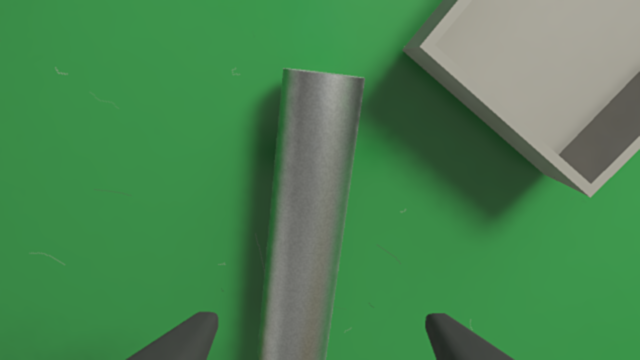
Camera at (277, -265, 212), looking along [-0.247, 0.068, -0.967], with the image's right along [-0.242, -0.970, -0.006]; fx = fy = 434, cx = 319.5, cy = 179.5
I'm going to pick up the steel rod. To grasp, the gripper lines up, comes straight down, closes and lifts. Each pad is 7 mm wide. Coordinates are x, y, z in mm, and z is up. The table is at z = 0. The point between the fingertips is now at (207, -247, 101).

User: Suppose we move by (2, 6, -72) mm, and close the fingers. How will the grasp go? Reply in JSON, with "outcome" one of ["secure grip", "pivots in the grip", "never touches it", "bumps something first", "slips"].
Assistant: {"outcome": "slips"}
